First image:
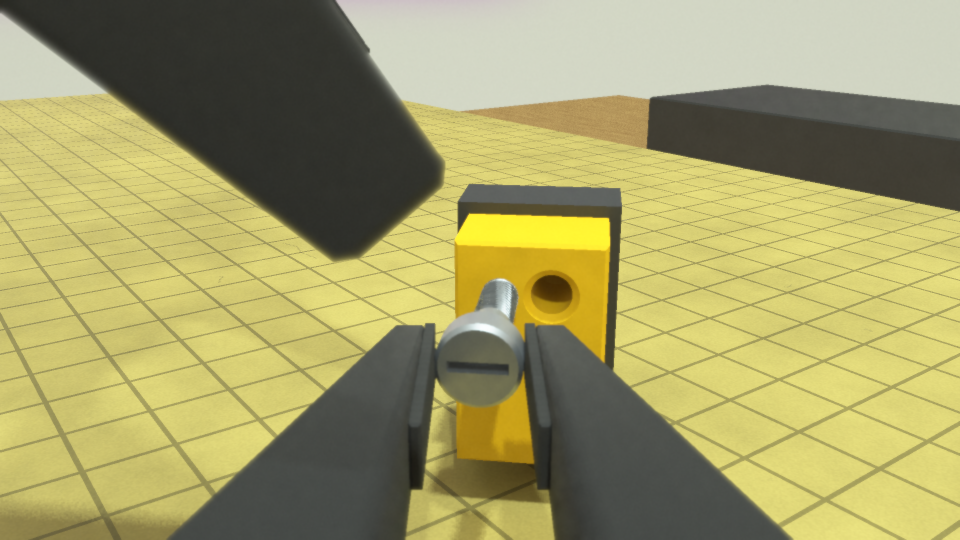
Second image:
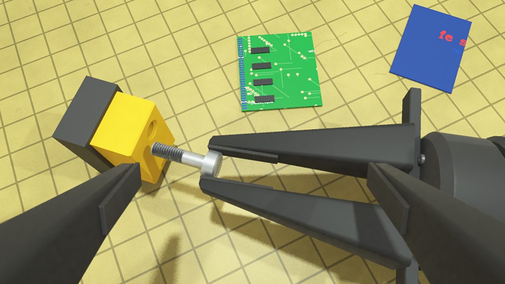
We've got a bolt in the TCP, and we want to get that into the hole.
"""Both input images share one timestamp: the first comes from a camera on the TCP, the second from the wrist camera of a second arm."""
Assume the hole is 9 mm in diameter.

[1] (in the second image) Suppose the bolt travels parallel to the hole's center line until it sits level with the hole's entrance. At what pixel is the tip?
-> [143, 145]
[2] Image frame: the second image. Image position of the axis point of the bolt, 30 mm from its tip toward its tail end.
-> [205, 163]
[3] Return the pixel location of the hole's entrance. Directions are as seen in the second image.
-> [152, 130]
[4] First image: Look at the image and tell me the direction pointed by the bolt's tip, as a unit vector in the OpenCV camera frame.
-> [0.12, -0.29, 0.95]
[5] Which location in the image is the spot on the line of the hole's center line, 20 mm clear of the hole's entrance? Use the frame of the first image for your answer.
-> [545, 333]
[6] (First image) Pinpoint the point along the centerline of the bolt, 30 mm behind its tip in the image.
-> [482, 351]
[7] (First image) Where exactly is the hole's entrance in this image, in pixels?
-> [551, 297]
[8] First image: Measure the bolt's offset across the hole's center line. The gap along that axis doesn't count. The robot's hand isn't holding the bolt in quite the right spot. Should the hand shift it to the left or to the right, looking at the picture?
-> It should shift it to the right.
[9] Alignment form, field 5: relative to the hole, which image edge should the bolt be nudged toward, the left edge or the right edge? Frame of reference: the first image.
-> Right edge
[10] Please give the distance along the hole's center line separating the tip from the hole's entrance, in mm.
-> 6 mm
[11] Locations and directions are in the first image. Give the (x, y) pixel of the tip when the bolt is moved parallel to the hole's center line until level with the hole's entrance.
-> [503, 286]
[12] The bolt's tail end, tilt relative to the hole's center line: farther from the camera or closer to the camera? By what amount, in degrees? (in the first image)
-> Closer, 1°
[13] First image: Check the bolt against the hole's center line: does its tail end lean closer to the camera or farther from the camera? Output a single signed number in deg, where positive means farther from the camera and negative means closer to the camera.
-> -1
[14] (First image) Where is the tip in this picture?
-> [500, 296]
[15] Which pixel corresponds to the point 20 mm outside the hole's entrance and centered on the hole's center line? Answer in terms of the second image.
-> [185, 140]
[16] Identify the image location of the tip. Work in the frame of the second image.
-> [153, 148]
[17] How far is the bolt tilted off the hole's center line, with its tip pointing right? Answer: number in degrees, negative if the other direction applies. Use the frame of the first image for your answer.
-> 0
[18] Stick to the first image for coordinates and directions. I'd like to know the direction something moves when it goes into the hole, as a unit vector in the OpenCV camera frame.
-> [0.13, -0.31, 0.94]
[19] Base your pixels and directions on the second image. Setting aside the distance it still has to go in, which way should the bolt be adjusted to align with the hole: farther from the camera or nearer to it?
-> Farther
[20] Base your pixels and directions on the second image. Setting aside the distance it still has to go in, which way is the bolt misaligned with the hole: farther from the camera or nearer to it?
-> Nearer
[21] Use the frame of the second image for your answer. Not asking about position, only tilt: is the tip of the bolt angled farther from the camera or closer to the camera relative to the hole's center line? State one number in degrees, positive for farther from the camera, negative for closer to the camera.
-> +1
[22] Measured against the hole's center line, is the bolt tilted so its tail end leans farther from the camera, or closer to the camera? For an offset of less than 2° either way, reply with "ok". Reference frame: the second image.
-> ok
